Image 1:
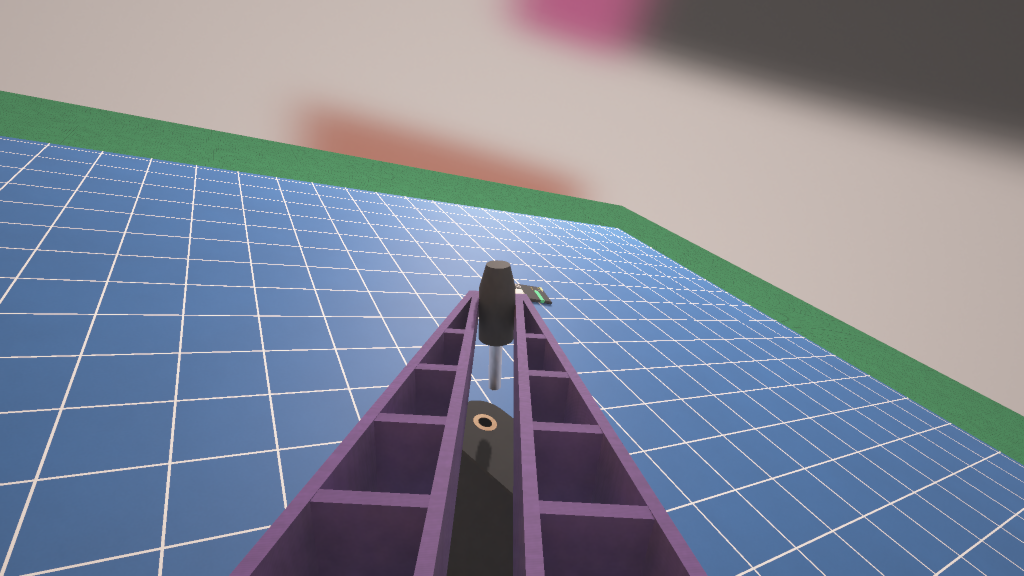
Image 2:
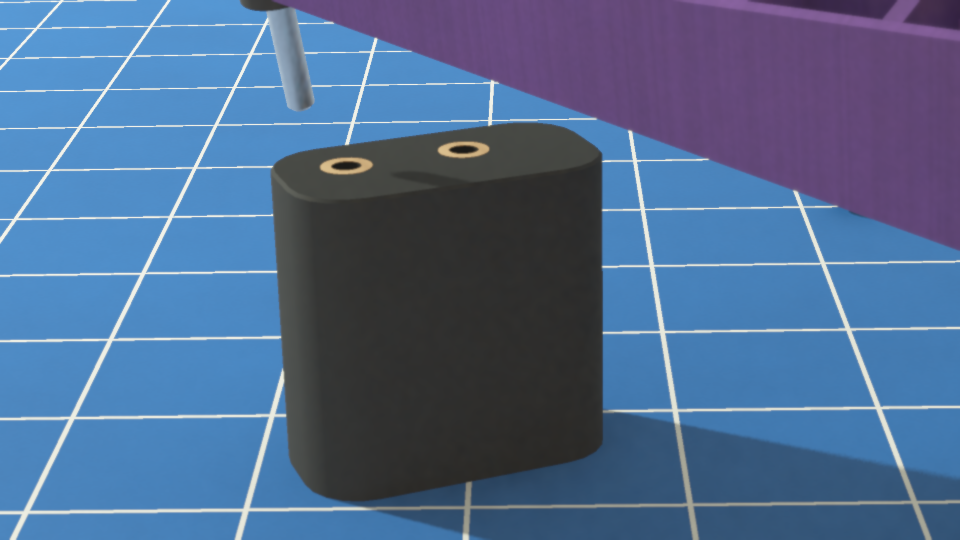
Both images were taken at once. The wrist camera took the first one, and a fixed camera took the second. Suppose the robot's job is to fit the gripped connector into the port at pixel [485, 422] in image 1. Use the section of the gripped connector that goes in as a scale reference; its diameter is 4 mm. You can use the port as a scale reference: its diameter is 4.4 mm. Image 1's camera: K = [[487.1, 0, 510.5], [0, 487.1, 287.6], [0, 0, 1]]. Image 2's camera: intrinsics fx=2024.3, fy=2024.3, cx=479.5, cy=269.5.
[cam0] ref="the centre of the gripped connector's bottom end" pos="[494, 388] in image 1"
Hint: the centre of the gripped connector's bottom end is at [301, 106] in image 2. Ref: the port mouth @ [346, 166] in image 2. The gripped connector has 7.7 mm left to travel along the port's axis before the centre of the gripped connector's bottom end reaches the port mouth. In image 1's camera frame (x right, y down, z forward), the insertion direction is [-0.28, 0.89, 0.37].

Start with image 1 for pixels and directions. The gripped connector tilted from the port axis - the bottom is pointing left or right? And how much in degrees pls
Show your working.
Bottom at [494, 388]
30 mm back along its center line: [497, 301]
If it were straight, that would be at [522, 304]
The difference has a component of 24.8 px left
At about 3.43 px/mm, that's 24.8 / 3.43 = 7.2 mm
Its top leans asin(7.2 / 30) = 14° that way, so its bottom points right
=> right, 14°
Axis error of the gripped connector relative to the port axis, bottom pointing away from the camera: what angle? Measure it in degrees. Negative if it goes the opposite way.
2
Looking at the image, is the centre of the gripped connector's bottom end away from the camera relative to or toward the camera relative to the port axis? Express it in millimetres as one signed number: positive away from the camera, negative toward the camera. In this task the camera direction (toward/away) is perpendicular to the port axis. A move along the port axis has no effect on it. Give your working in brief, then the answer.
Image 1: bottom at [494, 388], port at [485, 422]
Image 2: bottom at [301, 106], port at [346, 166]
Let g be the gap along the axis, d the offset away from image 1's camera, and s the offset to the right in image 1
s ≈ -0.6 mm
In image 1 it looks 10.8 mm out along the axis: 0.8 g + 0.6 d = 10.8
In image 2 it looks -6.0 mm across the axis (right is positive): -0.73 d + 0.69 s = -6.0
Solving: g = 7.8 mm, d = 7.7 mm
=> 7.7
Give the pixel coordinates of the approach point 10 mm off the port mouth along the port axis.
[493, 396]
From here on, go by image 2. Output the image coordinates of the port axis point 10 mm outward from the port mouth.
[342, 98]
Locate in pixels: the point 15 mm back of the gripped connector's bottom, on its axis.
[281, 13]
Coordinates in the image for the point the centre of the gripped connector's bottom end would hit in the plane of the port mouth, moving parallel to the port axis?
[304, 157]
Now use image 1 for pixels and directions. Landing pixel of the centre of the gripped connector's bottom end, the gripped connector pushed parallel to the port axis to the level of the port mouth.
[488, 407]
